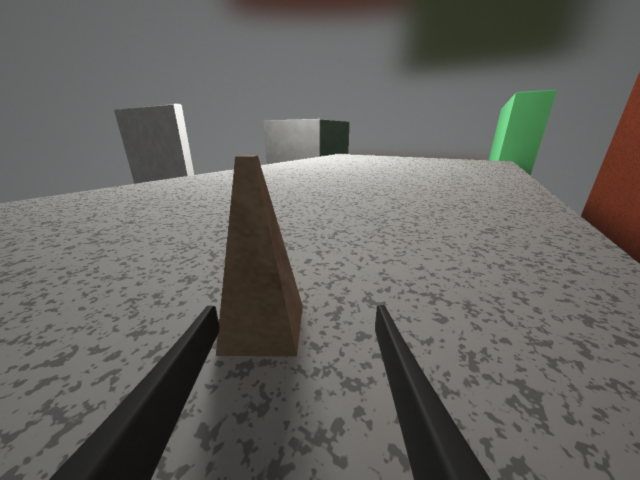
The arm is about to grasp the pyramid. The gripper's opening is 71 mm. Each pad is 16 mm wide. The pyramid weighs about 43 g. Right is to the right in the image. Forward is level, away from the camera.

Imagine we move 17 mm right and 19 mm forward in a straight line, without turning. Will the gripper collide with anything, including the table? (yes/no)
yes
